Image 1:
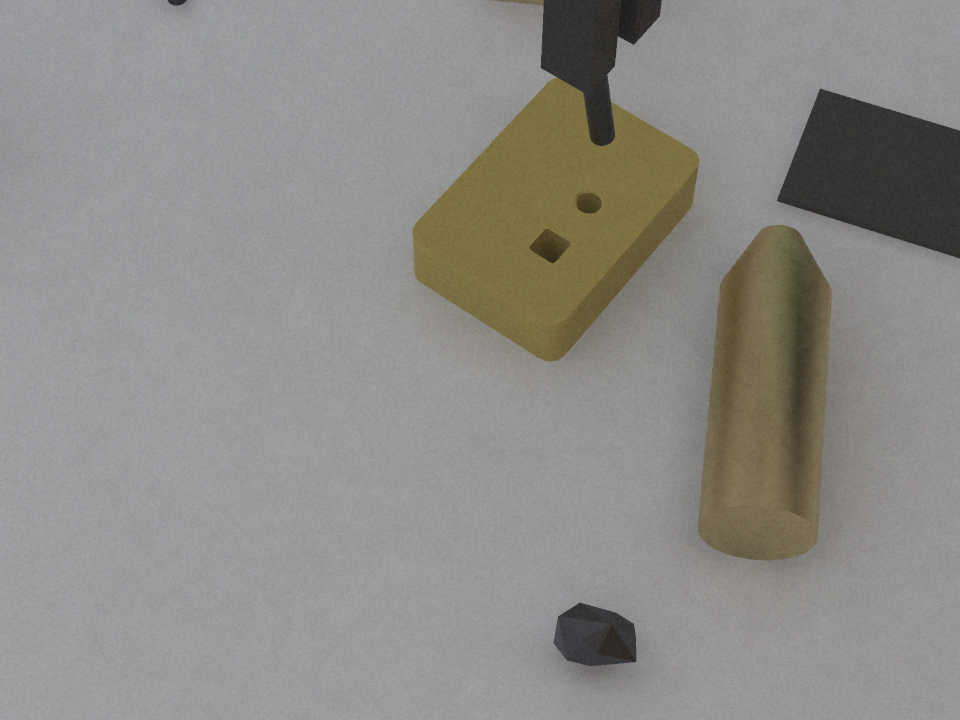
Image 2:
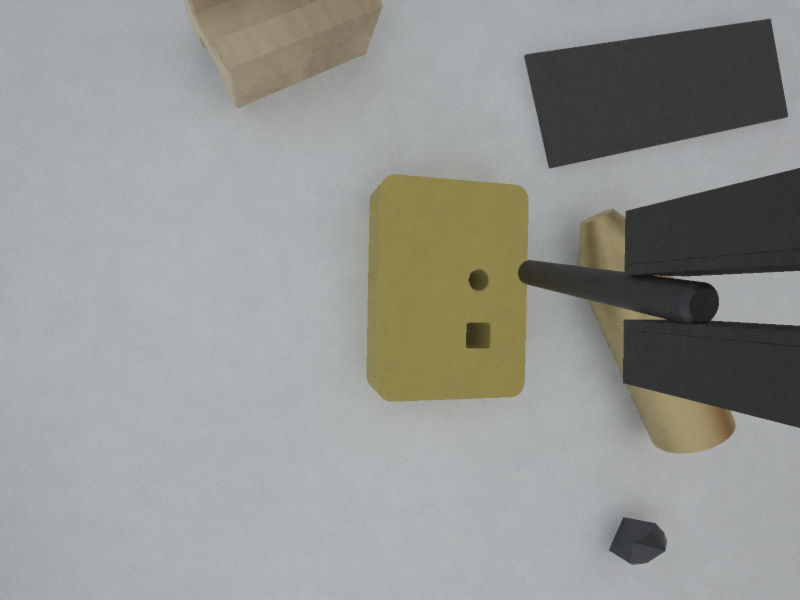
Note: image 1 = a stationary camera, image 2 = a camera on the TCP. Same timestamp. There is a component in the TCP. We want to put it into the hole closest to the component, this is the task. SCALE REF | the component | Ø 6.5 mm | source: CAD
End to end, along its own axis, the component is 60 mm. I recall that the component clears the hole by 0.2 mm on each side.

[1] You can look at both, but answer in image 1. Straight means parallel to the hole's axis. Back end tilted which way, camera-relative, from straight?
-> Toward the camera.

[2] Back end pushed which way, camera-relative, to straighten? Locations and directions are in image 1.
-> Away from the camera.

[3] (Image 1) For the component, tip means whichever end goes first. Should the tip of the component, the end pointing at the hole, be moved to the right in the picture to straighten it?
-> No

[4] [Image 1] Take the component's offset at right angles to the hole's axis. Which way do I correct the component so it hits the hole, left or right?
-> left
